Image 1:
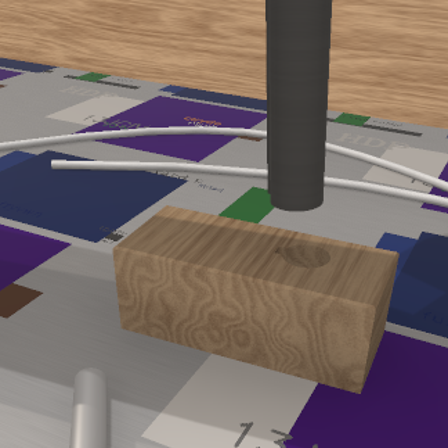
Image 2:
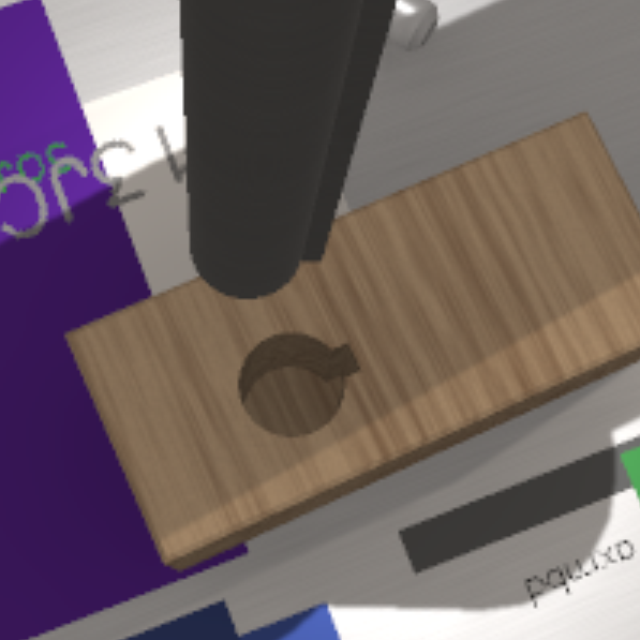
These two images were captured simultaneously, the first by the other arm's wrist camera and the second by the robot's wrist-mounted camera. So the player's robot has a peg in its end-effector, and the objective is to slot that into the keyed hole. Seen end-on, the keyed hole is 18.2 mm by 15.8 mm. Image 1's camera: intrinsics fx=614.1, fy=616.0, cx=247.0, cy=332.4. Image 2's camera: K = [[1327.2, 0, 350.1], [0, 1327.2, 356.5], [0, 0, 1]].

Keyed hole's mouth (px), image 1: (306, 255)
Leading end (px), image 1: (296, 200)
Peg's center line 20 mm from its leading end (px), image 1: (297, 129)
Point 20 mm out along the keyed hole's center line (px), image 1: (311, 198)
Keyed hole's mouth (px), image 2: (291, 384)
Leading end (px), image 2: (246, 244)
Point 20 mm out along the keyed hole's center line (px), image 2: (293, 358)
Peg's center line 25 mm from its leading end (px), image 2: (253, 177)
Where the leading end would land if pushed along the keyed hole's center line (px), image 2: (251, 290)
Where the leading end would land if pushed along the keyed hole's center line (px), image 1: (290, 278)

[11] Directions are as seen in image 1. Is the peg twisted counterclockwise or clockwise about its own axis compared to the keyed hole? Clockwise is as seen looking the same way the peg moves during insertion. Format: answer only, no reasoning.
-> Clockwise

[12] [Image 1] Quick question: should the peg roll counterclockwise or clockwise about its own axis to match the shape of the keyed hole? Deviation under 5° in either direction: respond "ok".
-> Counterclockwise

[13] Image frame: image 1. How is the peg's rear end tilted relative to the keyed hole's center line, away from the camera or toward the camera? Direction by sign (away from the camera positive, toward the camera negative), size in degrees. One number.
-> 1

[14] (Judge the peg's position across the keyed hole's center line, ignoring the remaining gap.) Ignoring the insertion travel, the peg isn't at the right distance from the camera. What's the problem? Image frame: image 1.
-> It's too close to the camera.

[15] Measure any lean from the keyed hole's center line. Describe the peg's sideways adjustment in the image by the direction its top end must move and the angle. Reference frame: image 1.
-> Right, 3°

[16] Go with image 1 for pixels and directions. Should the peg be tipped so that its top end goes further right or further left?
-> right

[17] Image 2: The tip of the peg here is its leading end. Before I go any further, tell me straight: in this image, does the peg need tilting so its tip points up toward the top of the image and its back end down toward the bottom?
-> Yes

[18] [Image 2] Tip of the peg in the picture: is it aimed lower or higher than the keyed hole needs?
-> lower
